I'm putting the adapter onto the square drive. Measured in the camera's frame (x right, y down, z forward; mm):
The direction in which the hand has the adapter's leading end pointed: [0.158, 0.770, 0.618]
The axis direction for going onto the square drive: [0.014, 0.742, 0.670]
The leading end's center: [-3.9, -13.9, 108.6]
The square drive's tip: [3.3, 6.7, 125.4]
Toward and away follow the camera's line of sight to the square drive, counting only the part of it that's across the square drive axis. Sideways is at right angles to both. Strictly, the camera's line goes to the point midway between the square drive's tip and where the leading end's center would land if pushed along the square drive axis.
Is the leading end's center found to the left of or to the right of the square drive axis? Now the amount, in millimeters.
Left, 6.8 mm

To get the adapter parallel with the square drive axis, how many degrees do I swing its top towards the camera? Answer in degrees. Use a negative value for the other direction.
3

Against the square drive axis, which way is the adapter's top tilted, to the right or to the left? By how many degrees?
Left, 8°

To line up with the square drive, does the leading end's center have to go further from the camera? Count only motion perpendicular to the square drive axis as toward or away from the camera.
No
